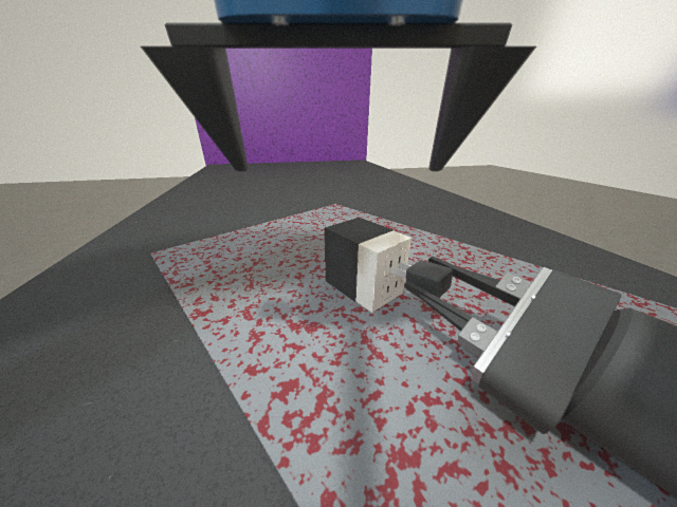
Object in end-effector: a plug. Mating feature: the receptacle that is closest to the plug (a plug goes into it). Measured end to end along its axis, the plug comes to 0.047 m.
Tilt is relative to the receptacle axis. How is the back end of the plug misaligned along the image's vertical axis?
Tilted up
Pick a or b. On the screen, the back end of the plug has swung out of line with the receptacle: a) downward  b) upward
b
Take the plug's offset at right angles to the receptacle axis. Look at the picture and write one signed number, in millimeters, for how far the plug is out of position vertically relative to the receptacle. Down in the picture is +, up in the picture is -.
+5 mm
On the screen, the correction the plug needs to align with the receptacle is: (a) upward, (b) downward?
(a) upward
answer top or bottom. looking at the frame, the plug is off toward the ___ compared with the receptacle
bottom
